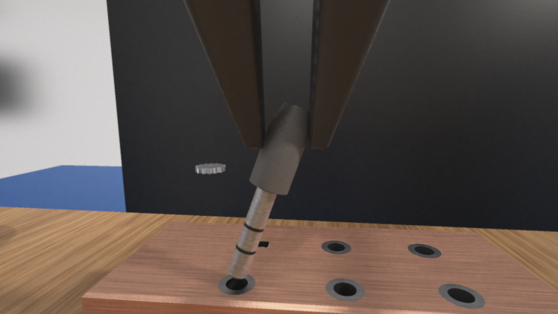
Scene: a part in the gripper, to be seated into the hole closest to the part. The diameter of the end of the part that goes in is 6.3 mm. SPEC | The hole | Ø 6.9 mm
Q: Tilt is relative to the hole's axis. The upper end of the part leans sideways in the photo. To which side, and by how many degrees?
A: Right, 20°
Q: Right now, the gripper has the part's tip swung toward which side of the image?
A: Left
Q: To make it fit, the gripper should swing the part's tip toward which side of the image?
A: Right
